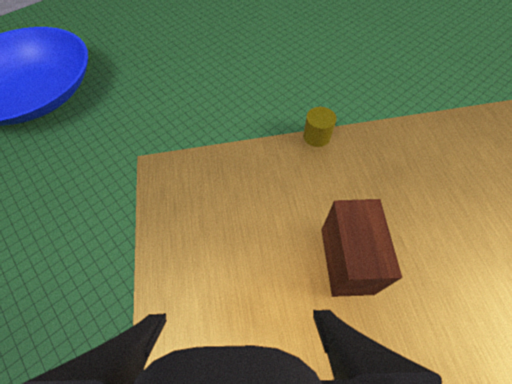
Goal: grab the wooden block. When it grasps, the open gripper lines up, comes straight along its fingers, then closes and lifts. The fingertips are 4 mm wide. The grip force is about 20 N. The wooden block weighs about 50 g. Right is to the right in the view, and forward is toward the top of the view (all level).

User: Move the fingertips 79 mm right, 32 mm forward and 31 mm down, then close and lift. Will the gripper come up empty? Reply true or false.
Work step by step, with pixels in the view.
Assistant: Open fingertips: [316, 268] and [429, 266]
Their height above the table: 46 mm
Way in: clear.
The fingers overlap it by 7 mm from their tips.
Width at the pads: 31 mm
Once gripped, the pads press on it head-on.
Weight: about 50 g
Center of mass: [355, 249]
The pads can hold that.
Answer: false

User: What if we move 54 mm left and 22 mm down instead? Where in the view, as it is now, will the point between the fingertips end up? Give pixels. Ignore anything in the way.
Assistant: [141, 321]

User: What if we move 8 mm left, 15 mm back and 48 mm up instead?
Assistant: [204, 345]

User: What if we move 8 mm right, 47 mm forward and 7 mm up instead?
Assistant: [256, 217]

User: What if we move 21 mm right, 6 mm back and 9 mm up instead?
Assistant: [285, 326]

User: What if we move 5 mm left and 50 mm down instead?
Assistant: [236, 327]

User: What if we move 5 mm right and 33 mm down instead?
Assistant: [252, 323]

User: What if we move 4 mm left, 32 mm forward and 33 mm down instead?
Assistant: [237, 267]

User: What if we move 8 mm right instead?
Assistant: [257, 315]
